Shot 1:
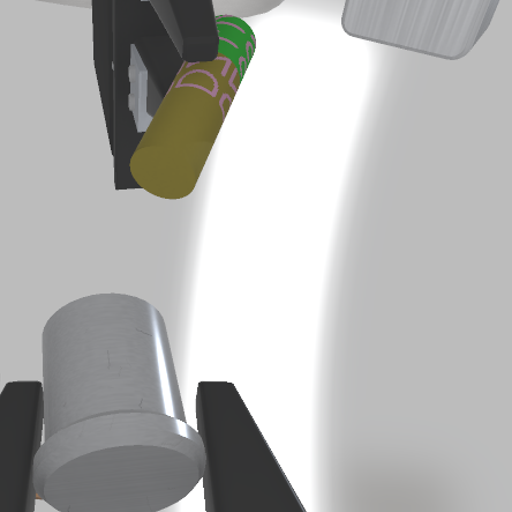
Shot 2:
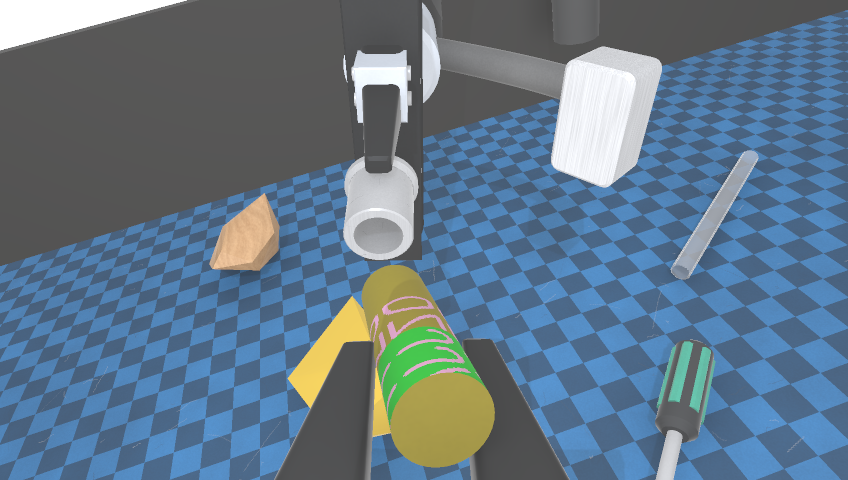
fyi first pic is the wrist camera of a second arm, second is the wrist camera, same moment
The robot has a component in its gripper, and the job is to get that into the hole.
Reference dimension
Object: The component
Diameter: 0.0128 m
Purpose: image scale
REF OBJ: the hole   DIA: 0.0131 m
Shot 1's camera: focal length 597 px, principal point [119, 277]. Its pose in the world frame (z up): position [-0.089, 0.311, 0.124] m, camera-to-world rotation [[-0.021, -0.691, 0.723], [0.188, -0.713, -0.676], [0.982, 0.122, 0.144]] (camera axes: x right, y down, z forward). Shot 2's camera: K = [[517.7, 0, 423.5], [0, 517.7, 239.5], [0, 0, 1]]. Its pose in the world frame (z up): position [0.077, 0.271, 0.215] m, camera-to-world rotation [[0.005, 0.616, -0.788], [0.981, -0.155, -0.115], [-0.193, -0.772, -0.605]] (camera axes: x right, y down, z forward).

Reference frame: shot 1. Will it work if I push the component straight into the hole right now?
Not yet. Tilt the component's back end 30° left and 6° away from the camera, pivoting on its leading end. Shift the component 14.5 mm left and 2.9 mm away from the camera. Then guide it straight in.
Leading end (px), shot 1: [162, 173]
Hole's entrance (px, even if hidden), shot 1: [104, 334]
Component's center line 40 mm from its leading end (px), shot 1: [223, 50]
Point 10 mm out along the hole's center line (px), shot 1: [98, 286]
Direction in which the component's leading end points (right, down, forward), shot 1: [-0.37, 0.77, -0.52]
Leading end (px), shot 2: [393, 295]
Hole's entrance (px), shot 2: [378, 236]
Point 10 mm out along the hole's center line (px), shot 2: [376, 263]
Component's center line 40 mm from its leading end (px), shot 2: [437, 406]
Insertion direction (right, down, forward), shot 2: [-0.02, -0.68, 0.73]
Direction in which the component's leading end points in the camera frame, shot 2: [-0.19, -0.25, 0.95]
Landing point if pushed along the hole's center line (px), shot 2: [396, 194]
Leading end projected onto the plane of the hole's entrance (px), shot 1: [198, 302]

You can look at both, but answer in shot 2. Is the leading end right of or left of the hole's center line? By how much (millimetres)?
Right, 4.1 mm

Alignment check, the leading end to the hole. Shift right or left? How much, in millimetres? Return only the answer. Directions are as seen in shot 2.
Left, 4.1 mm

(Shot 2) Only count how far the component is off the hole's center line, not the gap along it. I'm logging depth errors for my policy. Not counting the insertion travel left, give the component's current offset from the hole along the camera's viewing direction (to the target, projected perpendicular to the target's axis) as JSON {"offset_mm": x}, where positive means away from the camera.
{"offset_mm": -14.3}

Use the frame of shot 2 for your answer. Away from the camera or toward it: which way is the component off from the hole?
toward
